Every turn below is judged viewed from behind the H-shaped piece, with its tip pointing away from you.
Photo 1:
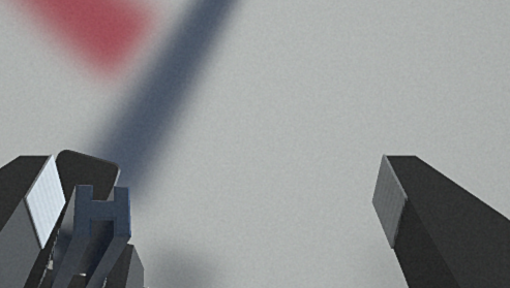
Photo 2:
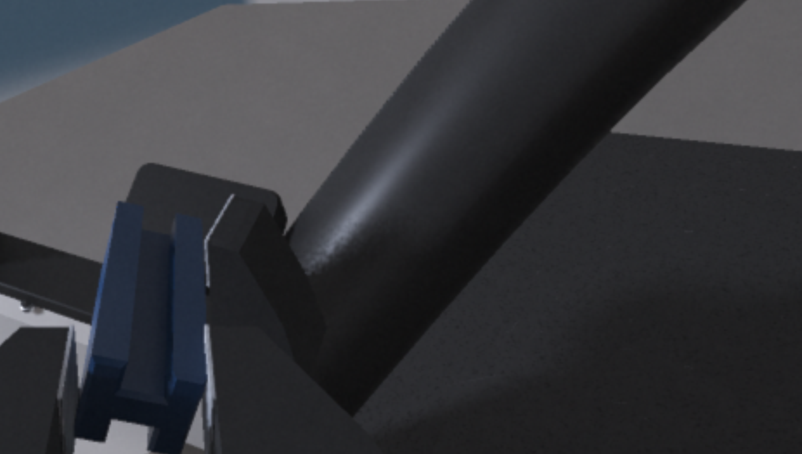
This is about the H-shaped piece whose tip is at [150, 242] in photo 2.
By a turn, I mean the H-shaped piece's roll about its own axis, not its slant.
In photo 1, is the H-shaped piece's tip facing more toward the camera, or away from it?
Toward

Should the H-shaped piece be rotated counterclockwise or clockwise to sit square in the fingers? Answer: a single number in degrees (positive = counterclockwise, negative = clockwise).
13.2

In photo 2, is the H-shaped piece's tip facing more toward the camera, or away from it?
Away
